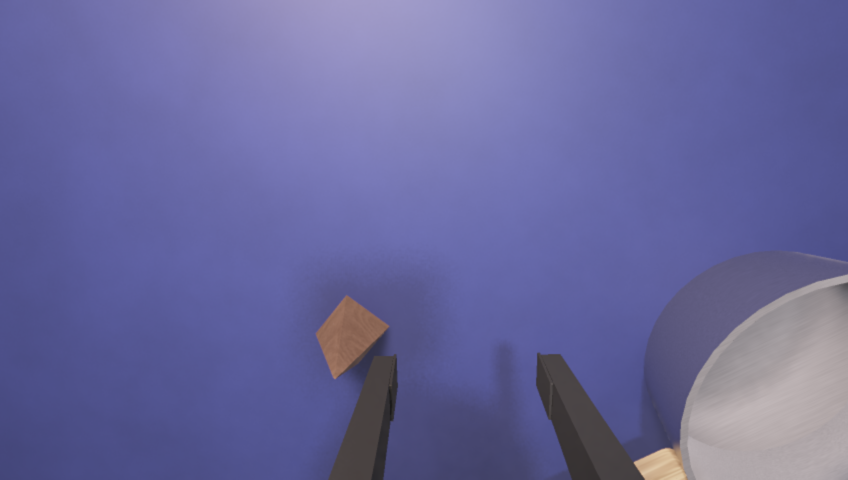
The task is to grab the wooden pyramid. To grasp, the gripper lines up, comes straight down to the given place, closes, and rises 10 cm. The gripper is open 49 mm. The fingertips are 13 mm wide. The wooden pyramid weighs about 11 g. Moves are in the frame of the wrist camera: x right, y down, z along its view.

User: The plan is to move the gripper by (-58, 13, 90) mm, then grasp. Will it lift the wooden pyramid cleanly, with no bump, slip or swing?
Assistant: Yes.
